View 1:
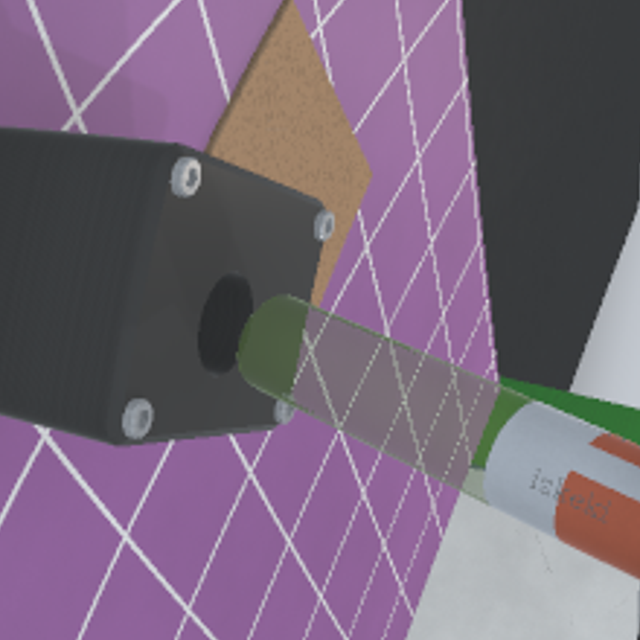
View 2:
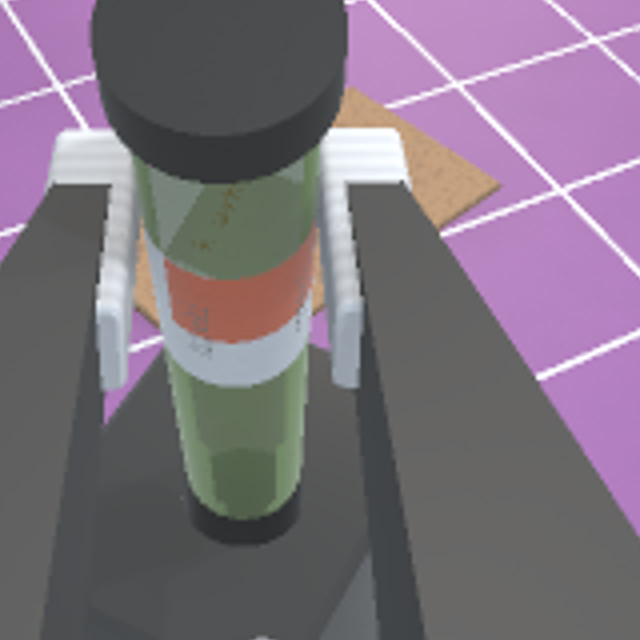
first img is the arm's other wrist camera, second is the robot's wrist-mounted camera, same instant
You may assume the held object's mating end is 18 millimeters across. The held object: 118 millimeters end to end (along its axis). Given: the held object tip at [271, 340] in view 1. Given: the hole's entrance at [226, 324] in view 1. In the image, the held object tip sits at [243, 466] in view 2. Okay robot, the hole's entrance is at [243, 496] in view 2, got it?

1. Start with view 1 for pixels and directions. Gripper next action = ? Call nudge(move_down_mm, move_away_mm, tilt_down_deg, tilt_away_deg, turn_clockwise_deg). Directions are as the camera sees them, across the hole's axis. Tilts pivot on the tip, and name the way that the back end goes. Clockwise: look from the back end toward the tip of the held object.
nudge(-1.3, 2.0, -9, 17, 0)
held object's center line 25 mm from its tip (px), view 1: [365, 384]
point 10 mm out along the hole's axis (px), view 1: [270, 333]
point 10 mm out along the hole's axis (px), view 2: [243, 460]
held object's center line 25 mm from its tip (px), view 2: [240, 412]
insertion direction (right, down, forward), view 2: [0.00, 0.73, 0.69]
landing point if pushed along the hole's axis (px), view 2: [244, 508]
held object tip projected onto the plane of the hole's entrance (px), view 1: [219, 329]
